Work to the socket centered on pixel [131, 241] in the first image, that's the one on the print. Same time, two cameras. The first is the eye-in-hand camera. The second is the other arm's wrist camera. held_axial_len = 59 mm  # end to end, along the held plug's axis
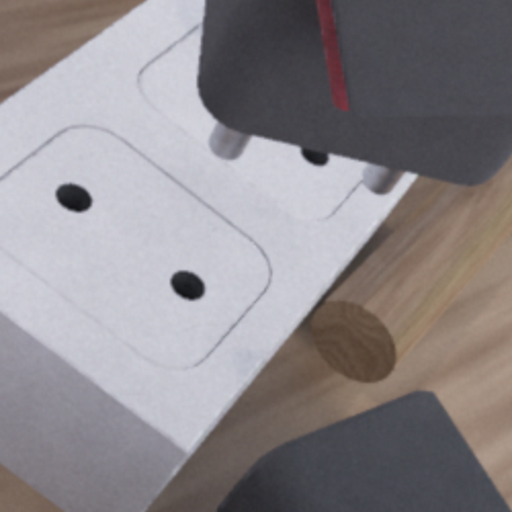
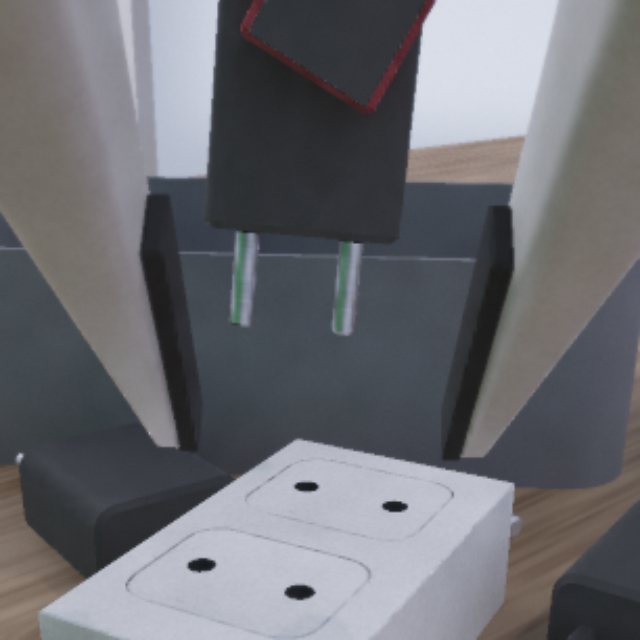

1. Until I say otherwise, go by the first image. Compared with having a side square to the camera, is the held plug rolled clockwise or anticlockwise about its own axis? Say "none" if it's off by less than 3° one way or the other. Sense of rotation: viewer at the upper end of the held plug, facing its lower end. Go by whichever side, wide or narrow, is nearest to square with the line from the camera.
anticlockwise
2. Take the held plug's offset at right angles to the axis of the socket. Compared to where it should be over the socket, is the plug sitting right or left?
right
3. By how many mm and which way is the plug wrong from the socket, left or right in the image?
12.8 mm right
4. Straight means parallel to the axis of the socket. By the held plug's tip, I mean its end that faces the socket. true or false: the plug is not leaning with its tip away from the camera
false
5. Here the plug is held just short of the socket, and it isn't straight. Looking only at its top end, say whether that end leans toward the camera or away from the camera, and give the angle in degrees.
Toward the camera, 11°
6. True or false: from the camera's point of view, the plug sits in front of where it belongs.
True
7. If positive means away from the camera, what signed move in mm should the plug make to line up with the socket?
+3.1 mm
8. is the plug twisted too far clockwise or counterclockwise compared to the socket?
counterclockwise
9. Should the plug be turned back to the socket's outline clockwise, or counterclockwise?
clockwise
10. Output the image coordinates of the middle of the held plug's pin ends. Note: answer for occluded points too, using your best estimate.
(302, 164)
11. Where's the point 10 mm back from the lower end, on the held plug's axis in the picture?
(330, 120)
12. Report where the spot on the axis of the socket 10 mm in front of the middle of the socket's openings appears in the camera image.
(157, 196)
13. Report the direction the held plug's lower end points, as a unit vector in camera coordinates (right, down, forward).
[-0.45, 0.47, 0.76]
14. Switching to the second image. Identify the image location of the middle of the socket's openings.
(349, 496)
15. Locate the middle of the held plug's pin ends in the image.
(291, 329)
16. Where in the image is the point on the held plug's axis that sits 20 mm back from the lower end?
(301, 218)
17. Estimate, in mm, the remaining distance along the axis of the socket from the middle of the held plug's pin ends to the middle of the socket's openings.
30.8 mm
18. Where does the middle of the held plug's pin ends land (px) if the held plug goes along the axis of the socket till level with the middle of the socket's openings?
(292, 481)
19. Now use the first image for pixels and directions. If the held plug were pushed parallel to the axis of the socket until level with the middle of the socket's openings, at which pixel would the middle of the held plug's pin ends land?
(206, 306)
